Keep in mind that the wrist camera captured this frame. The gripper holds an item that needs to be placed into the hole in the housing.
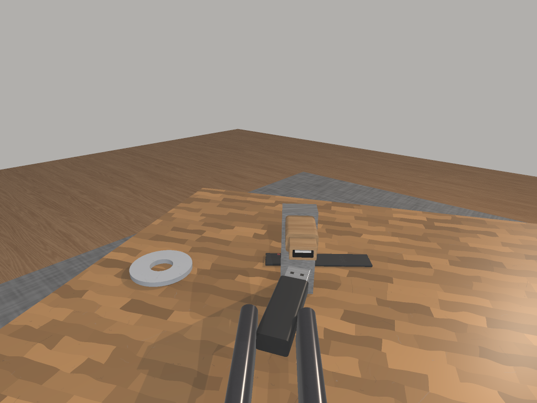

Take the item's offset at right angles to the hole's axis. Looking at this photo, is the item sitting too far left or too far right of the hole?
It's sitting too far left.

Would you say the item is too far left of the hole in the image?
Yes

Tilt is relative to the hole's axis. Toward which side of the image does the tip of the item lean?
Right

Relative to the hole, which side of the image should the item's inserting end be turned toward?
Left

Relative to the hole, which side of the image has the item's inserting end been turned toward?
Right

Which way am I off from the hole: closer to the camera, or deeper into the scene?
Closer to the camera.

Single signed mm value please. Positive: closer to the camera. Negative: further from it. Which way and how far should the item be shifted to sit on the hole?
-1

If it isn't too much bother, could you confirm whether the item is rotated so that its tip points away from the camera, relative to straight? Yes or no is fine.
No
